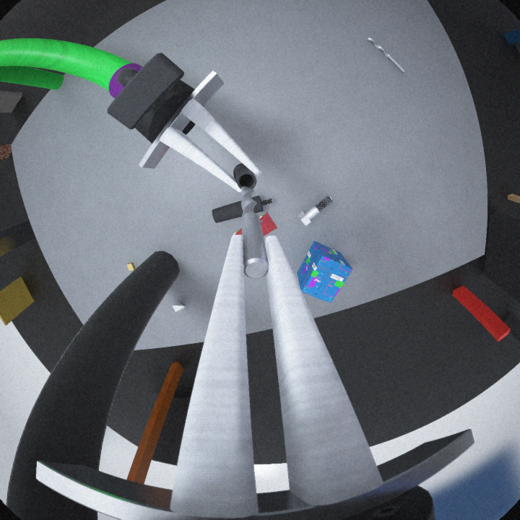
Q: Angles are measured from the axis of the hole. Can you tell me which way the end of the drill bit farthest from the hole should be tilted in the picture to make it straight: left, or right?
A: Right
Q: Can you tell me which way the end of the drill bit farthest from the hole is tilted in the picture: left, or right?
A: Left
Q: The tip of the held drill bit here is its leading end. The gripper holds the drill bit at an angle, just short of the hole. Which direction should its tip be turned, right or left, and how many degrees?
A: Left, 4 degrees
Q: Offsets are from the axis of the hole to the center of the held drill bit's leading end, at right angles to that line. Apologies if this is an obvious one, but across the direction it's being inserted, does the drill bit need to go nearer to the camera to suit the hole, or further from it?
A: nearer
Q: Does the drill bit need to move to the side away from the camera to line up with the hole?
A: No
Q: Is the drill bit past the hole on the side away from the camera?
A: Yes
